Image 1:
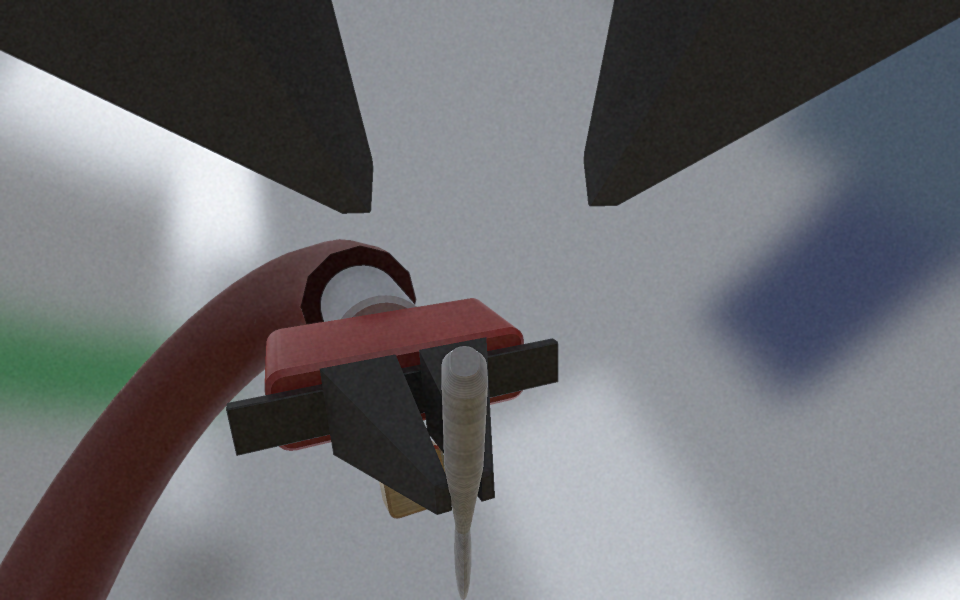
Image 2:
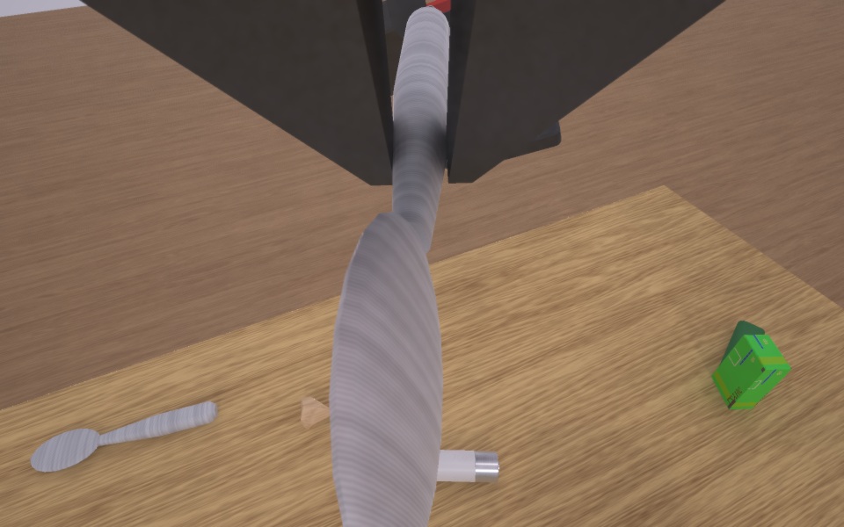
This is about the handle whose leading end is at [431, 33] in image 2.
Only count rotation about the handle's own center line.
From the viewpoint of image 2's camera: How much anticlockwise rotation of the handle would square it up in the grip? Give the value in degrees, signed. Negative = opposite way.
-17
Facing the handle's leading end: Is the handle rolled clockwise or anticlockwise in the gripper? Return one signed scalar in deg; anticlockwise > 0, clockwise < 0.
-17
